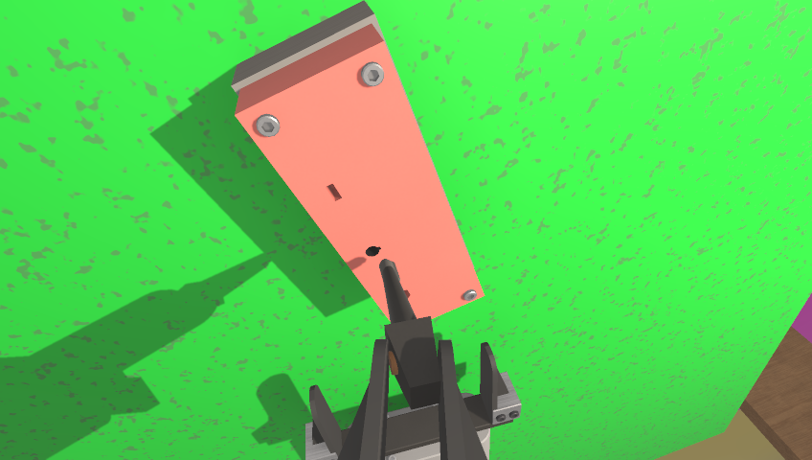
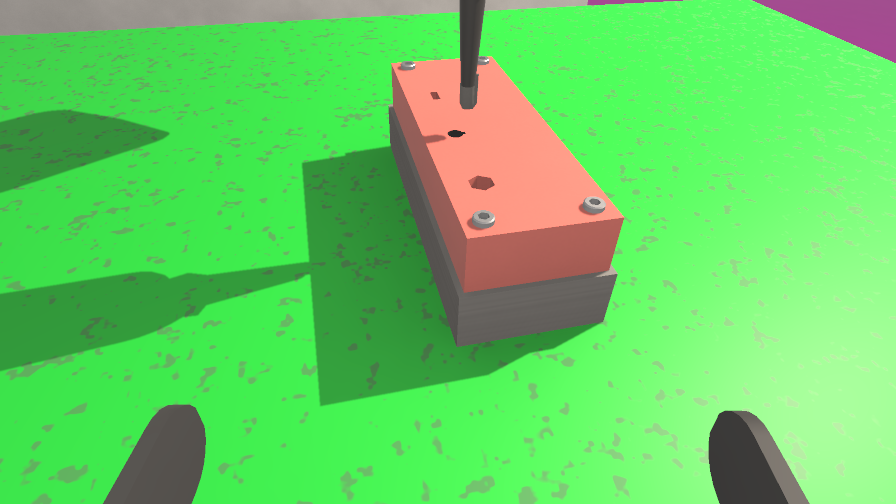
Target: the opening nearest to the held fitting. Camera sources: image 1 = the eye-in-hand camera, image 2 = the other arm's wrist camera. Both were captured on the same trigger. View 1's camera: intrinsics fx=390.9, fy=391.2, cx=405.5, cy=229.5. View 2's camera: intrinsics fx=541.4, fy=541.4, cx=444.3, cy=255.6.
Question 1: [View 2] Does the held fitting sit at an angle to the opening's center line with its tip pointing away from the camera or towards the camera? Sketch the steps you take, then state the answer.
Tip at [466, 108]
20 mm back along its center line: [470, 35]
If it were straight, that would be at [469, 38]
The difference has a component of 3.7 px away from the camera
At about 1.25 px/mm, that's 3.7 / 1.25 = 3.0 mm
Its tail end leans asin(3.0 / 20) = 9° that way, so its tip points towards the camera
So: Towards
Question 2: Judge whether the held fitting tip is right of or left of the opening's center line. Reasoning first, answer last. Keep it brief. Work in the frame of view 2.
Tip at [466, 108], opening at [455, 133]
Gap along the axis ≈ 7.6 mm
Pushed straight in, it lands at [465, 132]
Its miss has a component of 10.0 px right
Scale that way ≈ 3.33 px/mm
Offset = 10.0 / 3.33 = 3.0 mm
So: Right
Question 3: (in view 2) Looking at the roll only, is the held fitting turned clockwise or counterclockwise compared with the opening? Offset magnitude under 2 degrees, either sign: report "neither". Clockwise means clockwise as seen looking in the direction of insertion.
Clockwise
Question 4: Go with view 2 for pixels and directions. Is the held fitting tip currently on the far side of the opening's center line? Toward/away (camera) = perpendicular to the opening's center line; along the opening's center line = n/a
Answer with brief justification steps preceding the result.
View 2: tip at [466, 108], opening at [455, 133]
View 1: tip at [384, 262], opening at [372, 251]
Let g be the gap along the axis, d the offset away from view 2's camera, and s the offset to the right in view 2
s ≈ 3.0 mm
In view 2 it looks 7.4 mm out along the axis: 0.89 g + 0.46 d = 7.4
In view 1 it looks 4.4 mm out along the axis: 0.69 g - 0.72 d + 0.02 s = 4.4
Solving: g = 7.6 mm, d = 1.3 mm
So: Yes
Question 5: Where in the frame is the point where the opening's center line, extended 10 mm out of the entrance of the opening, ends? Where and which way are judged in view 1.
[377, 272]
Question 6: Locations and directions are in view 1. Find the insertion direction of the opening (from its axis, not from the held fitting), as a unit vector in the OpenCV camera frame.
[-0.23, -0.63, 0.74]
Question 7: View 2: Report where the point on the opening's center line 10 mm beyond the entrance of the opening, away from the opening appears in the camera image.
[456, 102]
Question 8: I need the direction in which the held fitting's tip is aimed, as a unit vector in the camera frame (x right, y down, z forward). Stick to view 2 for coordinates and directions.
[-0.03, 0.85, 0.53]
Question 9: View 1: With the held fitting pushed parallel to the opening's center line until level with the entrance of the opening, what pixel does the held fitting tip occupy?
[380, 246]
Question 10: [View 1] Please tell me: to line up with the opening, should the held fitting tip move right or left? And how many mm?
Left, 3.1 mm
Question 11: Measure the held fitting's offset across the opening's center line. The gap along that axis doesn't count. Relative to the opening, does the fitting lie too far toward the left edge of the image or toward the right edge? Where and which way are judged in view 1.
It lies too far toward the right edge.
